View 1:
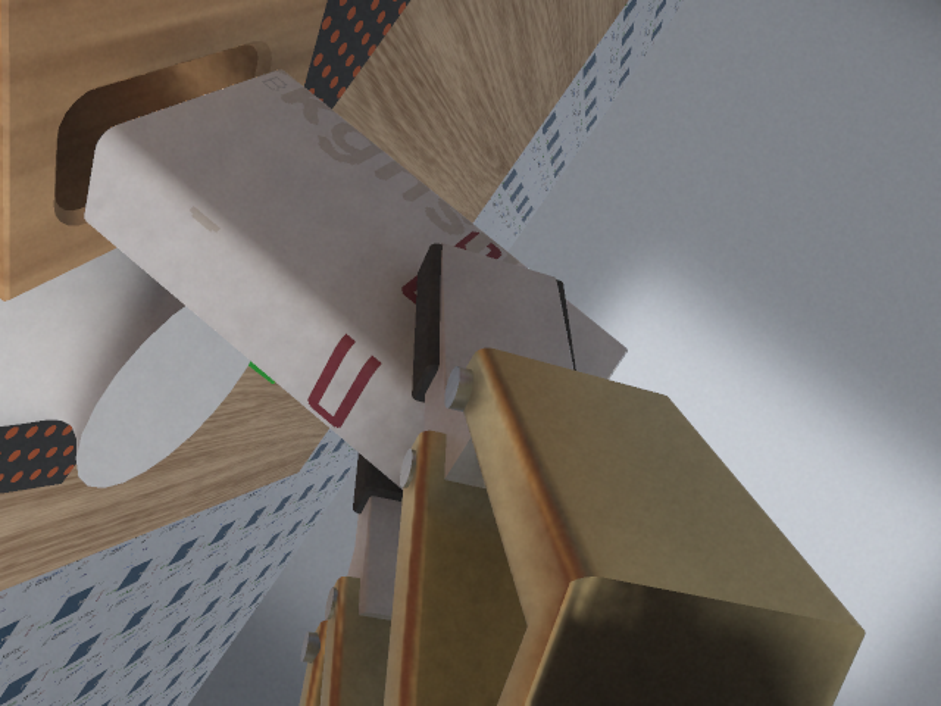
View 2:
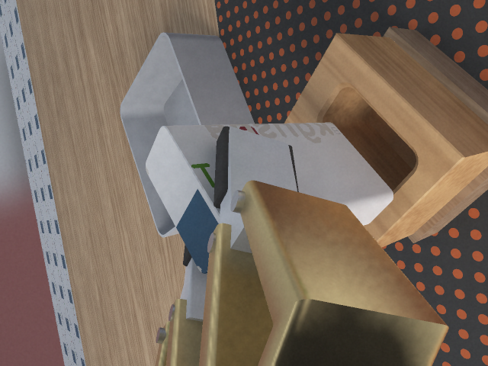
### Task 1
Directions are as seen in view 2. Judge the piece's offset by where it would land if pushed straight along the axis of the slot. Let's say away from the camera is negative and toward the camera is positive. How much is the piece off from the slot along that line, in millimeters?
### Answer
-1.6 mm
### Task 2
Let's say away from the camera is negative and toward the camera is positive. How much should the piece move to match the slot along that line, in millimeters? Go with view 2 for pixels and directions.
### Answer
+1.6 mm
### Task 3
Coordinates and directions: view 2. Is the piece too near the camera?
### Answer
No
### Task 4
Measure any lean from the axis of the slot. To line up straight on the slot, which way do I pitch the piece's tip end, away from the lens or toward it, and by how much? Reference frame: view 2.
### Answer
Toward the lens, 4°
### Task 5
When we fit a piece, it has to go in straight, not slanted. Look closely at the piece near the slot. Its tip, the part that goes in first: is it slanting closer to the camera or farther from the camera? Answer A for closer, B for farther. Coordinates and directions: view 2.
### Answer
B
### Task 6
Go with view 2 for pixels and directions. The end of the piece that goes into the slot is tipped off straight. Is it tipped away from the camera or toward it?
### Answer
away
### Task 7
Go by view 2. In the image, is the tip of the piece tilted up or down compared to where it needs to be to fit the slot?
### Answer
down
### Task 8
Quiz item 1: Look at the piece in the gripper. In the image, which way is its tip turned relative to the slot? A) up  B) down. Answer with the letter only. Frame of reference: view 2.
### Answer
B
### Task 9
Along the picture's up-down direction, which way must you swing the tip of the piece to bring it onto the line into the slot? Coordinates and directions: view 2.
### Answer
Upward
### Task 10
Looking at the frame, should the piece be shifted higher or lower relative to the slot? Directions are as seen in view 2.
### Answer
Higher
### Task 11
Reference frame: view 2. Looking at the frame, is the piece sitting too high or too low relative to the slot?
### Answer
Too low
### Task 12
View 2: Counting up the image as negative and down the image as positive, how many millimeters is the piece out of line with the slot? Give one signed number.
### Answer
+12.0 mm
